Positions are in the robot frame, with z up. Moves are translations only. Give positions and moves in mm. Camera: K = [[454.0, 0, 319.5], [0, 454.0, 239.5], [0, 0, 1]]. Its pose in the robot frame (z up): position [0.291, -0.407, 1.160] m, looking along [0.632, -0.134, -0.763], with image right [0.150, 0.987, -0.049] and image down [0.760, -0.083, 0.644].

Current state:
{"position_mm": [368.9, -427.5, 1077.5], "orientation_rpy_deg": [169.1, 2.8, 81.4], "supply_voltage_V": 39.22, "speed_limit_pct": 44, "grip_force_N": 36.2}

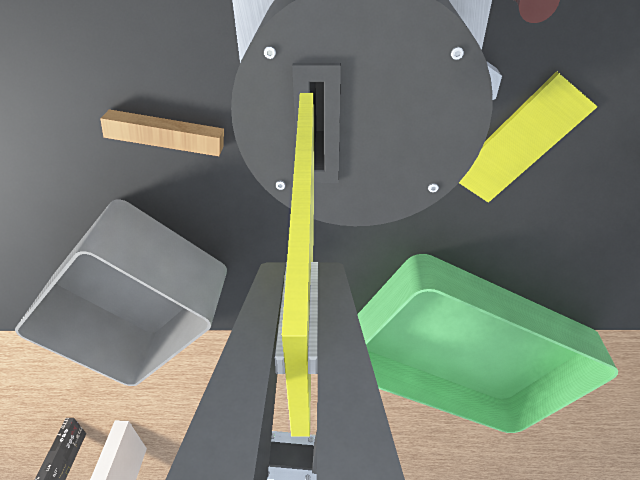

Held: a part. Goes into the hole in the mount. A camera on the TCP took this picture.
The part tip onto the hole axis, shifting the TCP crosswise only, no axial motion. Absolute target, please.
[378.4, -427.1, 1077.5]
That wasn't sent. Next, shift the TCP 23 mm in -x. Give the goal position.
[345.9, -427.5, 1077.5]
